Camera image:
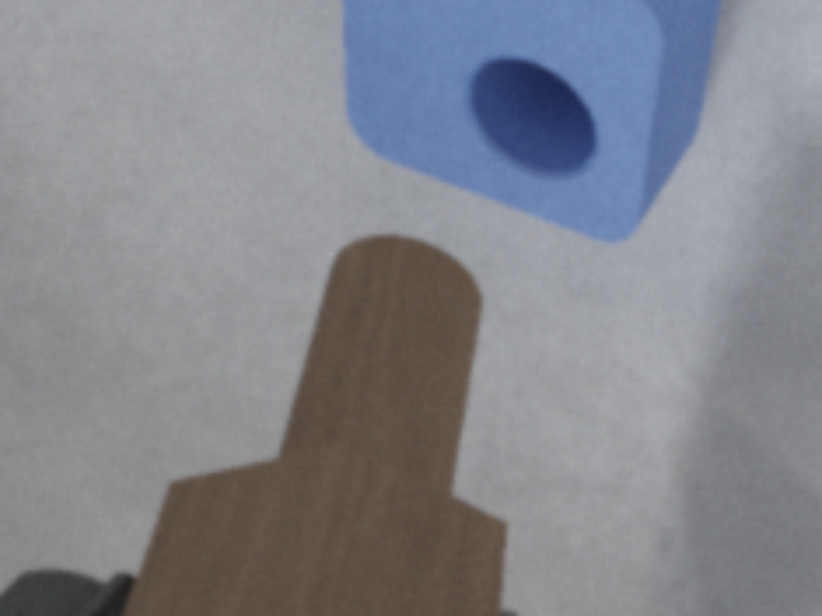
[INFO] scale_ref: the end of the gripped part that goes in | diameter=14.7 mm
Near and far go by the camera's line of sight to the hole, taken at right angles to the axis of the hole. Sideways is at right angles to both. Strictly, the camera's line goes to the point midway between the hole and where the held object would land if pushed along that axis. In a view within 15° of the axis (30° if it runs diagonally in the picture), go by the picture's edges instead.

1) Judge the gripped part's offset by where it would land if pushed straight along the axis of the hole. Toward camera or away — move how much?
1.8 mm away from the camera.
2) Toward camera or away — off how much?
1.8 mm toward the camera.
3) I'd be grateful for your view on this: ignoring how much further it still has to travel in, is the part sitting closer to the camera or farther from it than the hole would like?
closer
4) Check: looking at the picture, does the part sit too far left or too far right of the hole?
Too far right
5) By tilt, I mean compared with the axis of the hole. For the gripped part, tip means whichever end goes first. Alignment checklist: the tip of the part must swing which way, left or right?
right
